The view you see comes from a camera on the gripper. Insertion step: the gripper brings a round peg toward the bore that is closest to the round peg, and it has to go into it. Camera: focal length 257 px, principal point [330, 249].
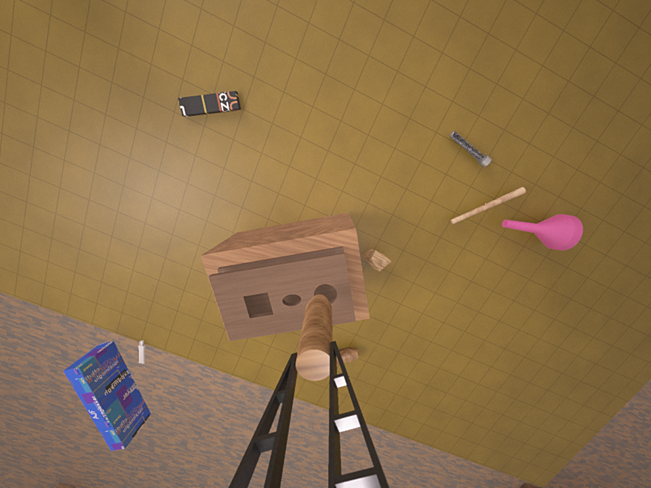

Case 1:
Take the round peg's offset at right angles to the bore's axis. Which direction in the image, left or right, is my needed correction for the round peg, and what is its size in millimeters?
Right, 4.5 mm
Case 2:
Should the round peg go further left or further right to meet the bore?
right
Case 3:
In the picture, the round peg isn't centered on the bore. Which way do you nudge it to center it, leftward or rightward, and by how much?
Rightward, 4.5 mm
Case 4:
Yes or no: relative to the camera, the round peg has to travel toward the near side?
No
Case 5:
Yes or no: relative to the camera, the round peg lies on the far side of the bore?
No
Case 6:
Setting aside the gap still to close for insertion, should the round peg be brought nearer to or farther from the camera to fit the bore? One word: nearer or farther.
farther
